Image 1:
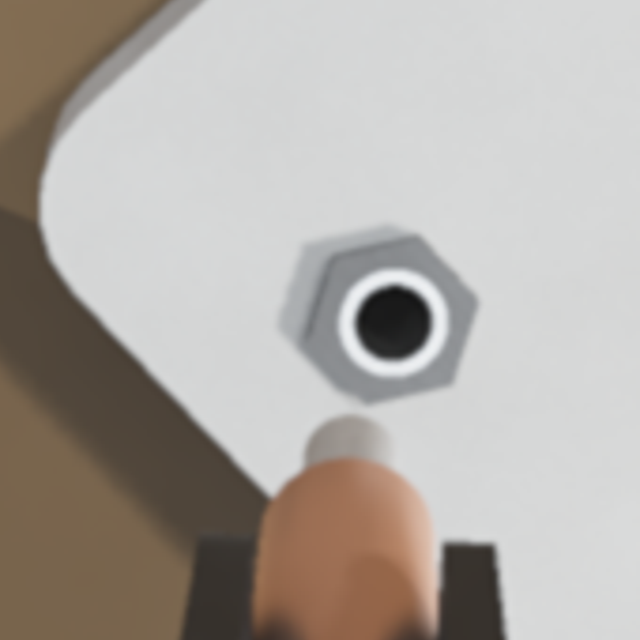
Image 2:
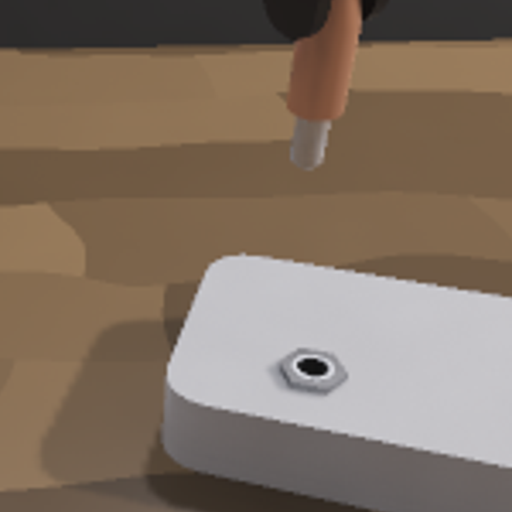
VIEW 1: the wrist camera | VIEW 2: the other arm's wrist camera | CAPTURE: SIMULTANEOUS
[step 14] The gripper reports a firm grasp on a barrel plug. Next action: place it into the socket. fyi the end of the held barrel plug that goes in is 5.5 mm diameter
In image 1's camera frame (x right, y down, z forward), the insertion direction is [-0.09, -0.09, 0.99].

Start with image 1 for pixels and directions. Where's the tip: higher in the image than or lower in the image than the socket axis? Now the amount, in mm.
Higher, 3.5 mm
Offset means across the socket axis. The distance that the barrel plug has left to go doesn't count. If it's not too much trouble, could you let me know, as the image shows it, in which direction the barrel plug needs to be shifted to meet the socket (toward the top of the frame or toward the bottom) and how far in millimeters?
Toward the bottom of the frame, 3.5 mm
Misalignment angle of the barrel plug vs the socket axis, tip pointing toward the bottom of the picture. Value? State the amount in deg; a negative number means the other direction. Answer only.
-7
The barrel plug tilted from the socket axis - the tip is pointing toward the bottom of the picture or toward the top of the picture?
Up
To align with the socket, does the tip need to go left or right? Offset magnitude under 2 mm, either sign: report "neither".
Right
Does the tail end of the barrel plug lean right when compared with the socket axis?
No
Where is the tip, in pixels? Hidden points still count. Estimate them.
[350, 453]
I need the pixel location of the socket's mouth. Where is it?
[393, 322]
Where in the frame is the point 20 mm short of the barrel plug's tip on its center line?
[345, 617]
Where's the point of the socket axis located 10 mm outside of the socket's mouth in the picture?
[405, 358]
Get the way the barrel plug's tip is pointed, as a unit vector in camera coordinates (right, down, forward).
[-0.01, -0.21, 0.98]
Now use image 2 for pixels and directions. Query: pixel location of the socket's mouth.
[313, 367]
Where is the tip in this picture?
[305, 162]
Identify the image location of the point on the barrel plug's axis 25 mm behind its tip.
[328, 26]
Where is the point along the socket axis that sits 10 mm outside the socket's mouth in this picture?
[320, 324]
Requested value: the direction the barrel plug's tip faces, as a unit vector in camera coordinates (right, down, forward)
[0.01, 0.73, 0.68]
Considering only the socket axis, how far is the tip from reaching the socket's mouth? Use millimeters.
43.4 mm
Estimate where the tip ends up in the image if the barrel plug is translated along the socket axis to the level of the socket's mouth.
[276, 367]
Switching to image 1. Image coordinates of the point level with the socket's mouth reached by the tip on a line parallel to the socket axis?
[310, 278]
